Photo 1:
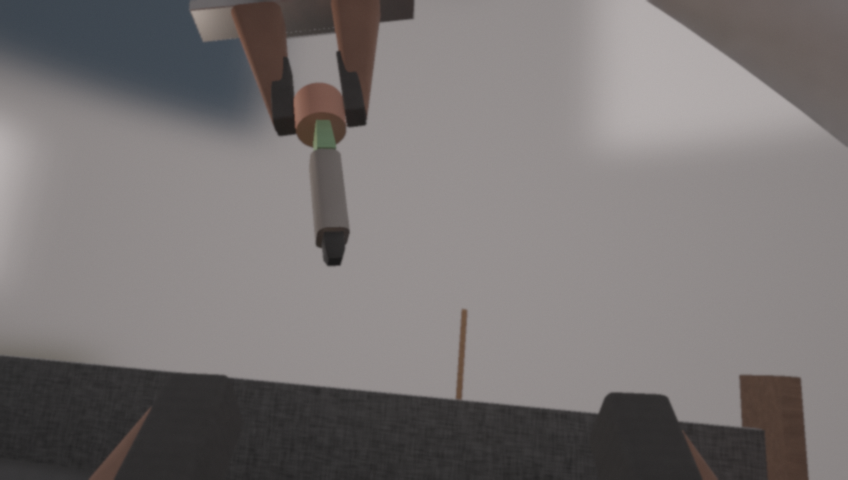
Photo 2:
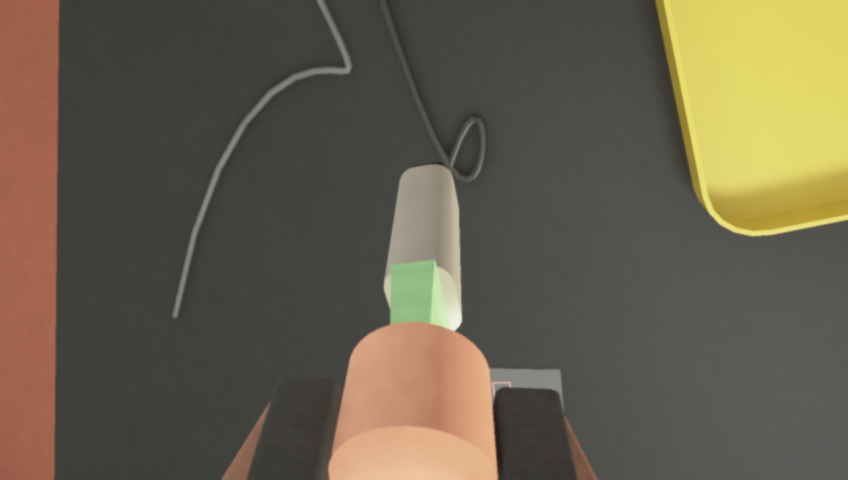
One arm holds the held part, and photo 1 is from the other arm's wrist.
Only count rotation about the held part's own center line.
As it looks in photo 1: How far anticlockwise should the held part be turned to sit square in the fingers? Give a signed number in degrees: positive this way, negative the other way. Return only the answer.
+13
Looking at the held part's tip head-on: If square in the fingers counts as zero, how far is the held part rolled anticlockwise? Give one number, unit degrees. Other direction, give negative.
-13
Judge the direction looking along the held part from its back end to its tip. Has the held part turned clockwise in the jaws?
no
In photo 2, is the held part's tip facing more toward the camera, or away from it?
away
